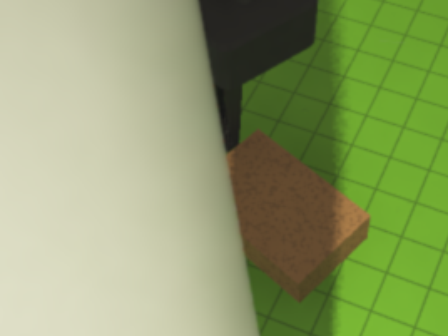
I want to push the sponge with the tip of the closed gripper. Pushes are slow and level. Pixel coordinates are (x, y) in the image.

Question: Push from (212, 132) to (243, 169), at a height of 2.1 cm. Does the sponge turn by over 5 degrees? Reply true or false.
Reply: false
